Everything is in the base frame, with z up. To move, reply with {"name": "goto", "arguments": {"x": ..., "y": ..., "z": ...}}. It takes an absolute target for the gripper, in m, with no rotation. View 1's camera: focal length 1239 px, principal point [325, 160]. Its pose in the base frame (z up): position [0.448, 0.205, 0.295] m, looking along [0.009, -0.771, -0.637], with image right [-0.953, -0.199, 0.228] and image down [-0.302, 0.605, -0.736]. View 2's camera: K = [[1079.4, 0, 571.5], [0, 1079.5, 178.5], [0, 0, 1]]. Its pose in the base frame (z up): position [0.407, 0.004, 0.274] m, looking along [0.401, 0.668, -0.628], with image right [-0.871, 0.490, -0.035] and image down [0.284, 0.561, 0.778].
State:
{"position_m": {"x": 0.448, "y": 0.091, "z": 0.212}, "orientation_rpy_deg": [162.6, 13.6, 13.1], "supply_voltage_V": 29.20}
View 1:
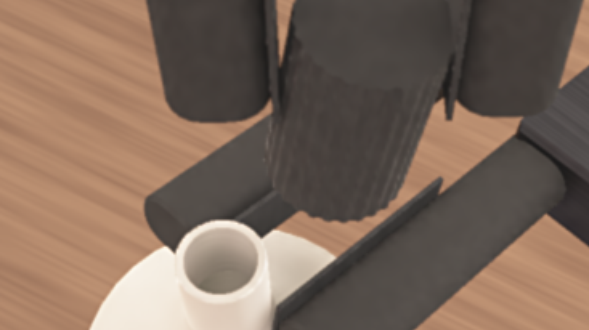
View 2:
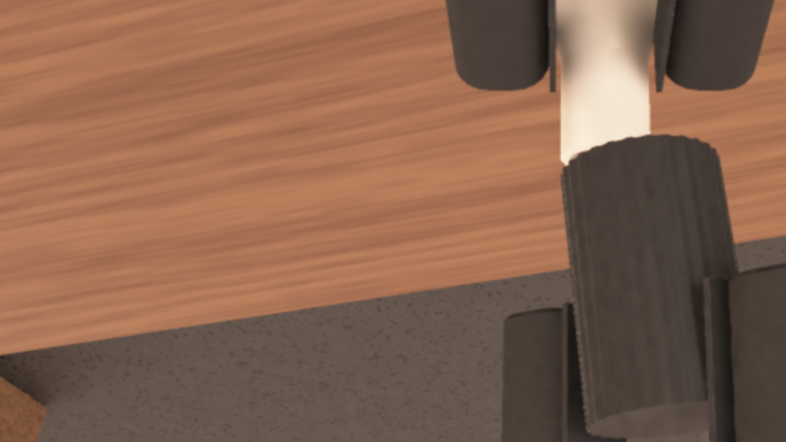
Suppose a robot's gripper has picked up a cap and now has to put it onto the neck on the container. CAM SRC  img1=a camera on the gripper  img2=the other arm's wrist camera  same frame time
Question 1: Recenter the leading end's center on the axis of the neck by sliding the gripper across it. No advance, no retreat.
{"name": "goto", "arguments": {"x": 0.459, "y": 0.103, "z": 0.206}}

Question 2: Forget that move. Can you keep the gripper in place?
{"name": "goto", "arguments": {"x": 0.448, "y": 0.091, "z": 0.212}}
